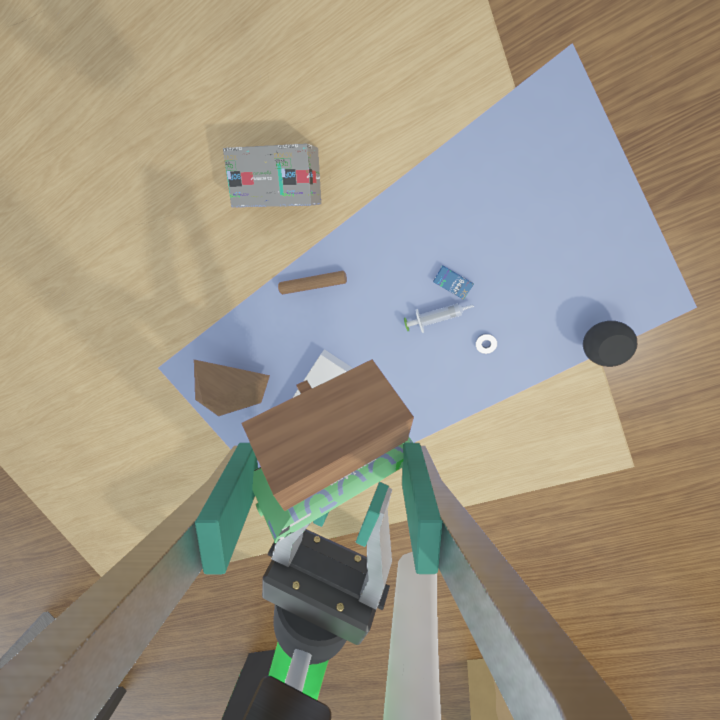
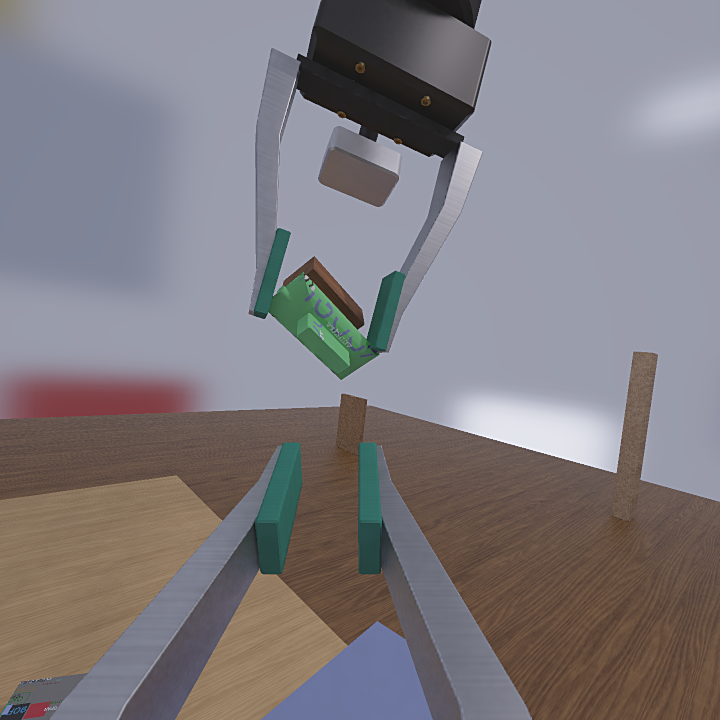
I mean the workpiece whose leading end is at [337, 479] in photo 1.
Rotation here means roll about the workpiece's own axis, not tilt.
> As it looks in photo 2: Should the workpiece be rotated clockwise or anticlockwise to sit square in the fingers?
Anticlockwise

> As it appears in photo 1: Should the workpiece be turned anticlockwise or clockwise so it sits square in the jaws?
Clockwise

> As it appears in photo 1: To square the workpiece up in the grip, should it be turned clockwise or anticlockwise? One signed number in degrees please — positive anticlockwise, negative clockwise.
-30
